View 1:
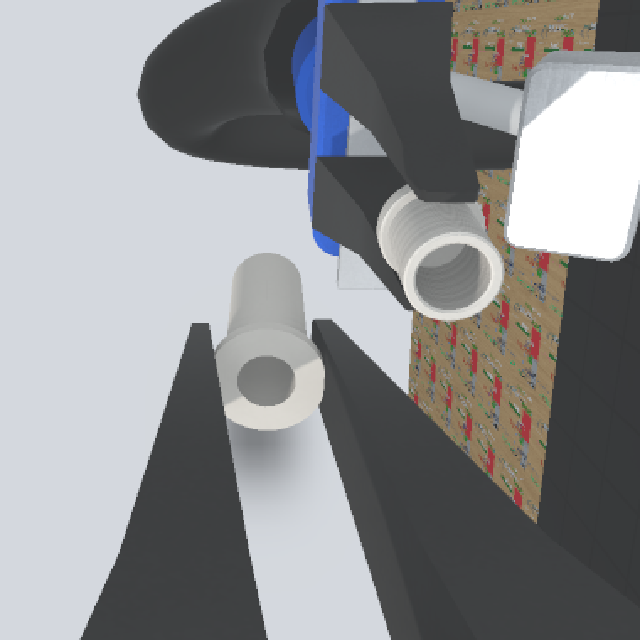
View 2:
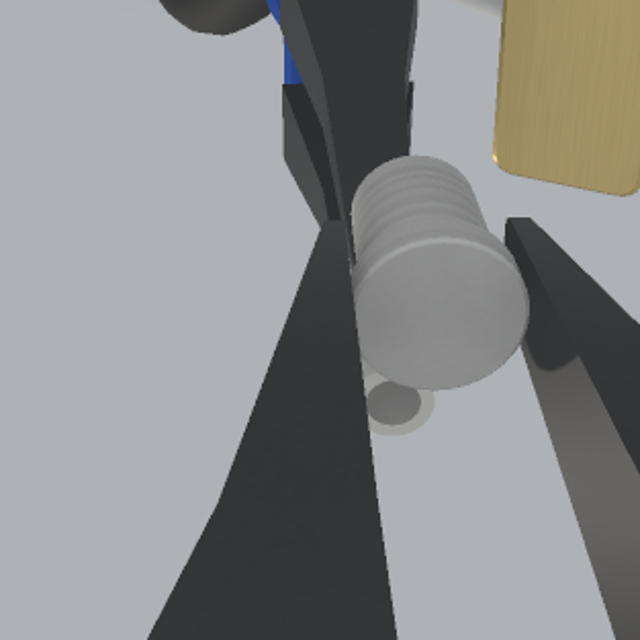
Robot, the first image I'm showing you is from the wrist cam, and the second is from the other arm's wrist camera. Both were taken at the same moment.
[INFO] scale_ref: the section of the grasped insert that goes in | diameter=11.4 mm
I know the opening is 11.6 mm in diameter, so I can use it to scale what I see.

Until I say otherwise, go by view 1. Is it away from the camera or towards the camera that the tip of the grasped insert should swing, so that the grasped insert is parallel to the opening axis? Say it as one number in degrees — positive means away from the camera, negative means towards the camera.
0
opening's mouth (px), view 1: [453, 278]
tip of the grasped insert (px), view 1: [266, 284]
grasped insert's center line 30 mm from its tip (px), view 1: [266, 376]
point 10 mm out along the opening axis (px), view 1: [467, 305]
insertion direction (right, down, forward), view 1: [0.12, -0.46, 0.88]
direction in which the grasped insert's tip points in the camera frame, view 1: [0.12, -0.45, 0.88]
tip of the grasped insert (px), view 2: [393, 403]
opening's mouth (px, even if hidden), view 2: [413, 211]
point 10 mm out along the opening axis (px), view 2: [404, 177]
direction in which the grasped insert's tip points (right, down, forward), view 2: [-0.02, 0.43, -0.90]
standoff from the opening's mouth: 0.2 mm
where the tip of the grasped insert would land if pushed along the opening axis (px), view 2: [393, 403]
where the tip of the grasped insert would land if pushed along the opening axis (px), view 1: [266, 284]
